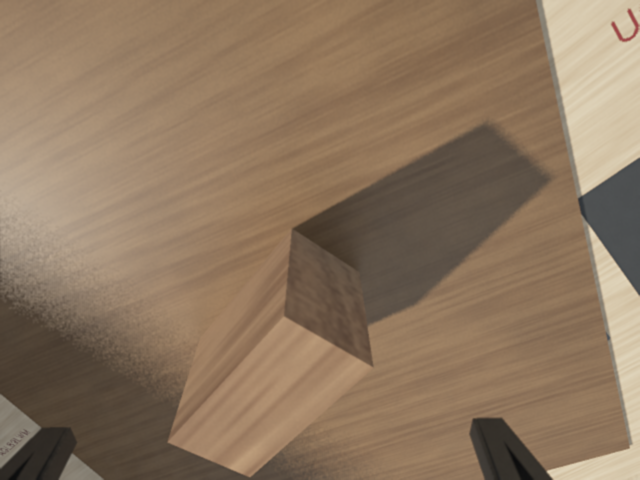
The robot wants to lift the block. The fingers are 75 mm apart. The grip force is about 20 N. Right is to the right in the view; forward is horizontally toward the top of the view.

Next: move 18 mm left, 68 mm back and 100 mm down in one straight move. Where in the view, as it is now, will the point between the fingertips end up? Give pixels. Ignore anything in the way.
[258, 338]

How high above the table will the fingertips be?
-13 mm

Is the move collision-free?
No
